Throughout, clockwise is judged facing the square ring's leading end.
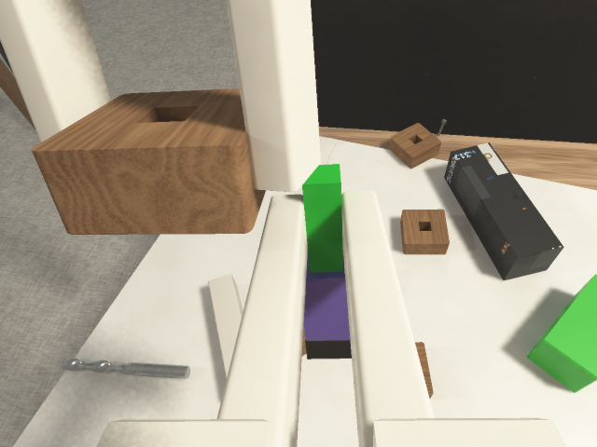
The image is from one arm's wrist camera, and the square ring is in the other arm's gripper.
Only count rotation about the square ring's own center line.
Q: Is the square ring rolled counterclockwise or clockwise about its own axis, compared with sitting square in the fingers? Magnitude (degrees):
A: clockwise, 14 deg
